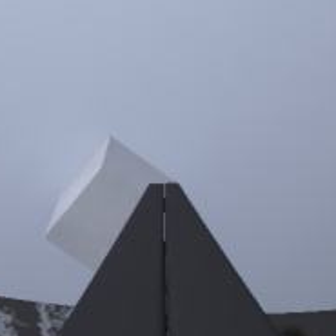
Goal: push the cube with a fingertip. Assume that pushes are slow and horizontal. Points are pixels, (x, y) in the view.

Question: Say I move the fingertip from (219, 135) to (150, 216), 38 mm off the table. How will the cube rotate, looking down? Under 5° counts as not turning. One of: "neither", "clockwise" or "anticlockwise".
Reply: clockwise
